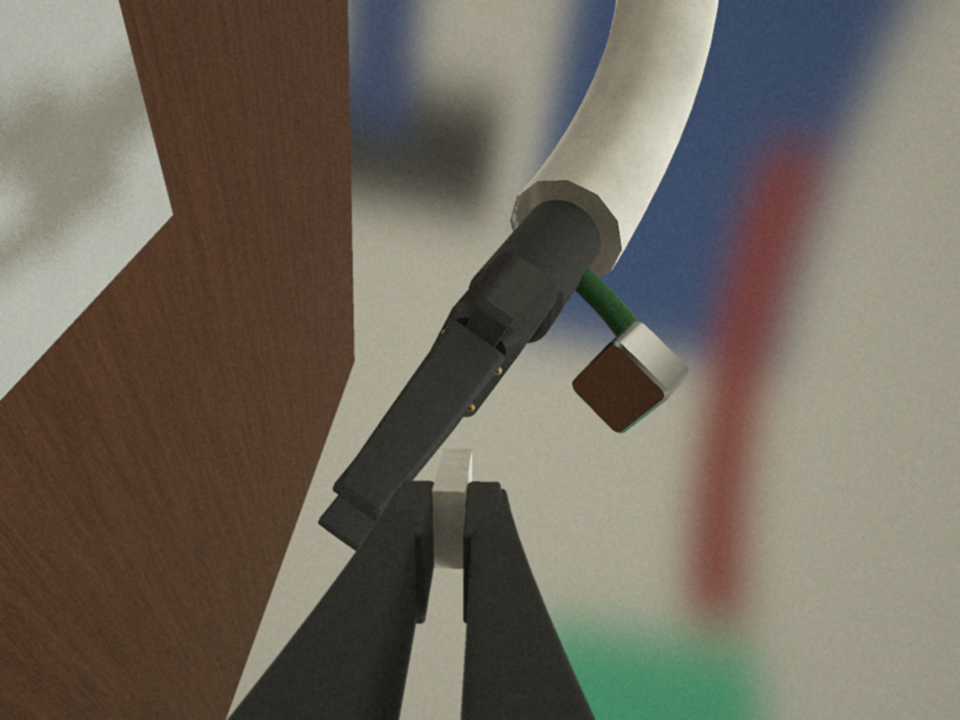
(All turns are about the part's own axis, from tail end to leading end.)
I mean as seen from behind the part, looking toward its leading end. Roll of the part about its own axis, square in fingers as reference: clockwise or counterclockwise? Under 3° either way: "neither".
neither

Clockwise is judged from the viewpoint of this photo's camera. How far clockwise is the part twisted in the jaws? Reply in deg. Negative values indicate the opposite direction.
0
